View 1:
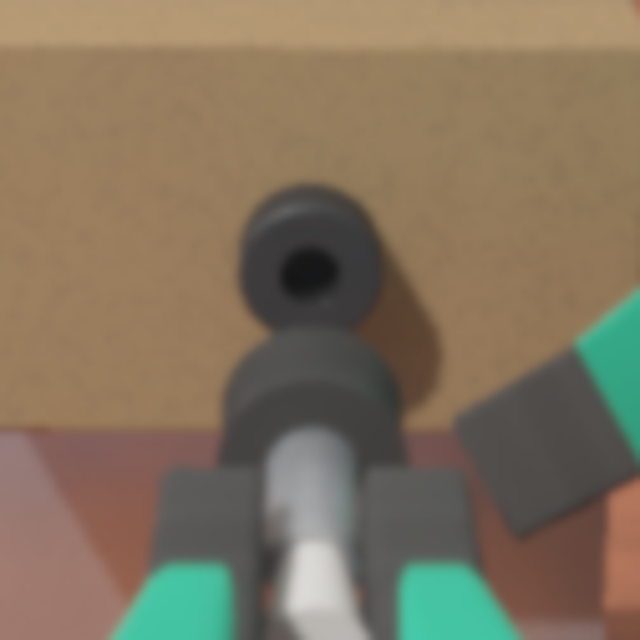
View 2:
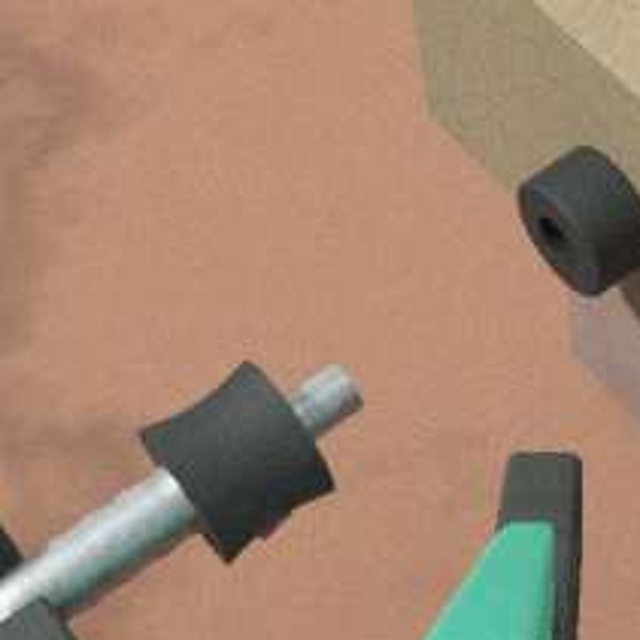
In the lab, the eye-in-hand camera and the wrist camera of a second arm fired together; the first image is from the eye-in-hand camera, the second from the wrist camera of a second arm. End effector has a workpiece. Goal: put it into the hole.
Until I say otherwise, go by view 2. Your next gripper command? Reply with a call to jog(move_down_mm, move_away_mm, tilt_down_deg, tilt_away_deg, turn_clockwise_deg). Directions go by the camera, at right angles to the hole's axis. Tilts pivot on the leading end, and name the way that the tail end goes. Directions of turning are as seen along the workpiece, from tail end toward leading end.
jog(-0.2, -0.3, 0, 0, 0)
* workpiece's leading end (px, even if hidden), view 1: (311, 381)
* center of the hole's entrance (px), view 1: (310, 276)
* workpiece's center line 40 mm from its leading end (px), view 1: (314, 585)
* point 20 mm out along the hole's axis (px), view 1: (311, 346)
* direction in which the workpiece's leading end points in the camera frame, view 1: [-0.02, -0.24, 0.97]
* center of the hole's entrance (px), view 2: (556, 241)
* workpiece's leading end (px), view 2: (348, 385)
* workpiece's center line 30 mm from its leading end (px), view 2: (90, 560)
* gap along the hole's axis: 27.9 mm
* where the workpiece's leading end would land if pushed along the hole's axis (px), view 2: (557, 243)
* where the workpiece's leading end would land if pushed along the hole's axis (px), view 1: (310, 279)
